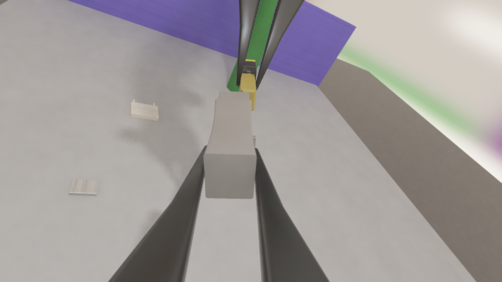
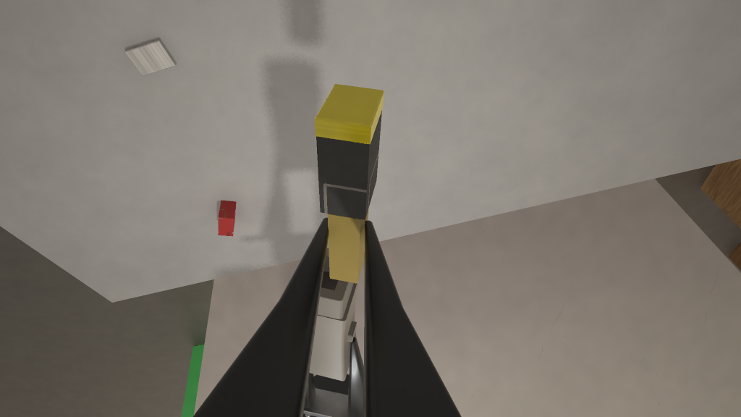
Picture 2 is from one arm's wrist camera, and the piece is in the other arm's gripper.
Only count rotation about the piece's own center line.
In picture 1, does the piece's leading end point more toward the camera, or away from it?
away
